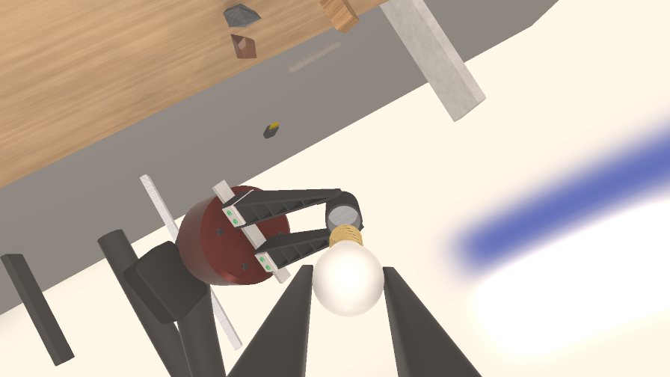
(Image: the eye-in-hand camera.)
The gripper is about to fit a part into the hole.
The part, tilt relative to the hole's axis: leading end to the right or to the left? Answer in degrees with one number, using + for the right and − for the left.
1.9

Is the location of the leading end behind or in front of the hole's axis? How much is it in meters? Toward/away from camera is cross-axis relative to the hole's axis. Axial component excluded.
0.002 m behind

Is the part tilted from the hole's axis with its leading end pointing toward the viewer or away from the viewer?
toward

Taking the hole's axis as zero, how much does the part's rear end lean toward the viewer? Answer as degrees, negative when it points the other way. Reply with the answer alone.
-6.9

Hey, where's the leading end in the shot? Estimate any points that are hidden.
(345, 238)

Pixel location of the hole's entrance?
(343, 221)

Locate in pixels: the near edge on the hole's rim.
(342, 206)

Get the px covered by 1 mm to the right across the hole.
1.8

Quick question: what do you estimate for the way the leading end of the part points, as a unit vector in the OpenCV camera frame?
[0.00, -0.37, 0.93]

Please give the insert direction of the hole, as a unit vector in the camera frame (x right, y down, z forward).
[-0.02, -0.25, 0.97]

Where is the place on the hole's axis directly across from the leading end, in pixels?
(345, 234)

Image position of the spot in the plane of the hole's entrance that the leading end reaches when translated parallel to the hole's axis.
(344, 225)
